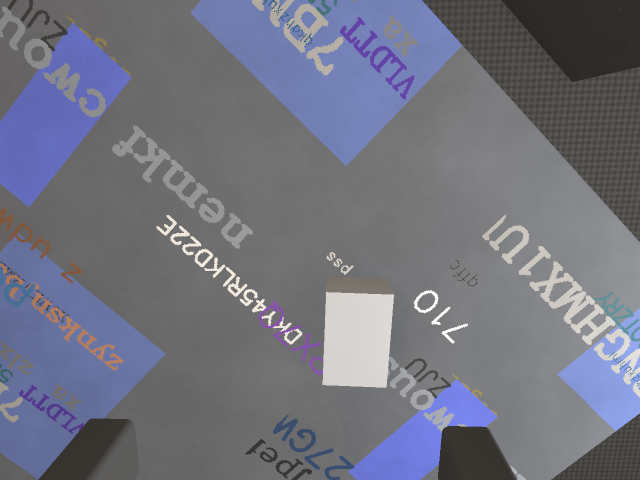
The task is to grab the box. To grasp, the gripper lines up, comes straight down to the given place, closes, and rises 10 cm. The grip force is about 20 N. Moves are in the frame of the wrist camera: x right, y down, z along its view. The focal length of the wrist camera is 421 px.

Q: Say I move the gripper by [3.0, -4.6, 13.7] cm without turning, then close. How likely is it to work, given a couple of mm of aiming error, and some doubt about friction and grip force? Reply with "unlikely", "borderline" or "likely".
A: unlikely

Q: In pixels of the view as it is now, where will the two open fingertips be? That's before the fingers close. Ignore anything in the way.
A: [285, 258] and [424, 260]

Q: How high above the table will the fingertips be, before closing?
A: 1.1 cm
